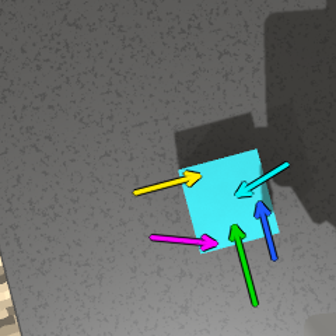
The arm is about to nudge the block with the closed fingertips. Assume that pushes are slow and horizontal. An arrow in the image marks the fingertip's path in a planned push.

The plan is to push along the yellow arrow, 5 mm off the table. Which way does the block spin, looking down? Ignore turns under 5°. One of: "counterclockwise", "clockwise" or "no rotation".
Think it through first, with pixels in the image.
The push goes from (135, 192) to (198, 175).
In the image, it goes mostly right.
The center of mass is at (227, 200).
The push's line passes above the center of mass.
Pushing right, above the center of mass, turns it clockwise.
Answer: clockwise
